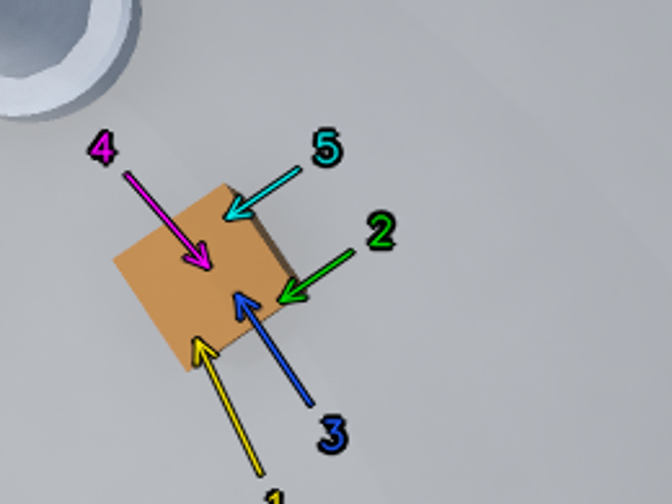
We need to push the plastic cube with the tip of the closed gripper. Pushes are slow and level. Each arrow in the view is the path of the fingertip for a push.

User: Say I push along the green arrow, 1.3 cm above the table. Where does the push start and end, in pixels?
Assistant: From (351, 252) to (281, 300)

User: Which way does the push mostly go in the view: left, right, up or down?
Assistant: left

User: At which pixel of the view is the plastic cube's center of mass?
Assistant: (216, 276)

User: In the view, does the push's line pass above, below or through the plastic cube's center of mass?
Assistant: Below it

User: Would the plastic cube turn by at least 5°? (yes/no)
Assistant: yes
